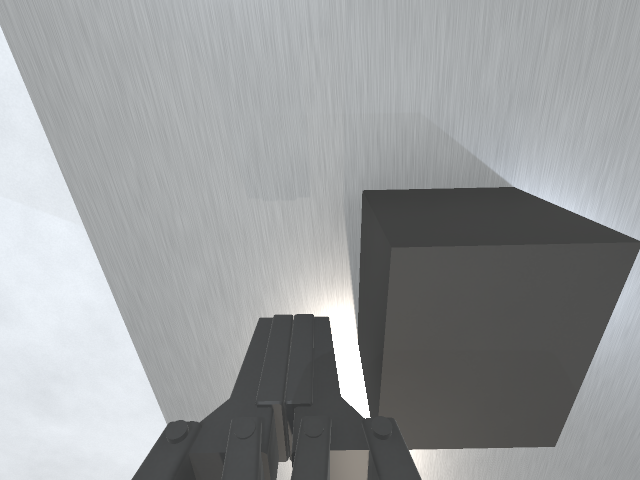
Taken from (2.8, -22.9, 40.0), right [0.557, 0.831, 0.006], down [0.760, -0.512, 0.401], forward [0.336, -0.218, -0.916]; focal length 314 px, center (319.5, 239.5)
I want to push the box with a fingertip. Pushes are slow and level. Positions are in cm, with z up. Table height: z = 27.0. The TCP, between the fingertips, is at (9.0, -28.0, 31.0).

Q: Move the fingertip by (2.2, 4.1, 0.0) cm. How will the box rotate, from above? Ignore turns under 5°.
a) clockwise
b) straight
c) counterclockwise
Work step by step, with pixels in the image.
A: The push goes from (295, 339) to (424, 329).
In the image, it goes mostly right.
The center of mass is at (450, 307). Projected to the push's height, it's at (462, 326).
The push's line passes through the center of mass.
Pushing right, through the center of mass, slides it with almost no turn.
Answer: b

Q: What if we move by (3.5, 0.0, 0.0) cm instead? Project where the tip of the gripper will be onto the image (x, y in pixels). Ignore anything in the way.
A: (346, 397)

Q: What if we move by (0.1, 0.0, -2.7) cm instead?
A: (301, 300)
